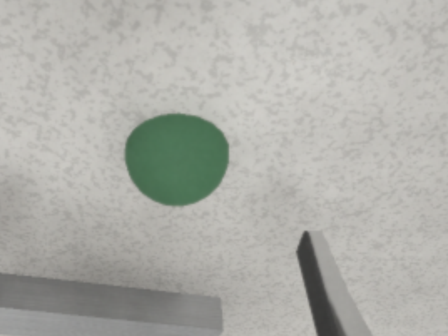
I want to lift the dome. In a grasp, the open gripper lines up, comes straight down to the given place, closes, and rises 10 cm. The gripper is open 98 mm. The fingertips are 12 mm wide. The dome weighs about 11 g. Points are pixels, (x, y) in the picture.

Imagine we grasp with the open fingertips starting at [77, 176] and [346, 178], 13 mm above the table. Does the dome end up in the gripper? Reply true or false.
false
